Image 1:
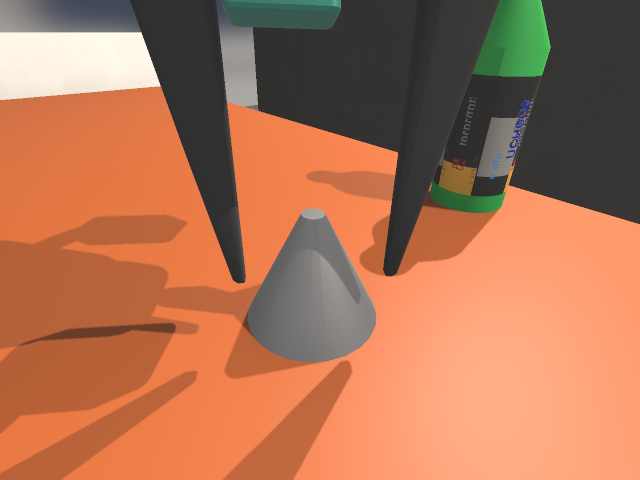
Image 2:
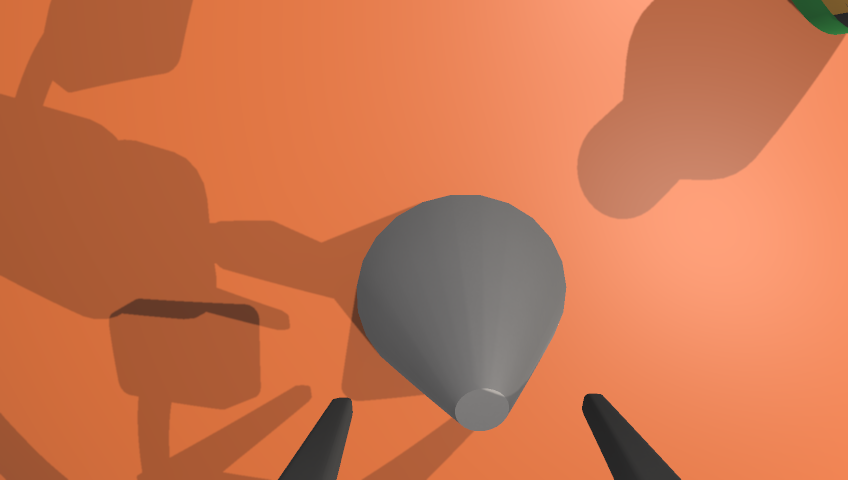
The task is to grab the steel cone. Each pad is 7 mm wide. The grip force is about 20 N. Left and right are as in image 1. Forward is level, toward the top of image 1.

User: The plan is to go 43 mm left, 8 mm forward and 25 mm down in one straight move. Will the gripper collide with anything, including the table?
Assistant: Yes
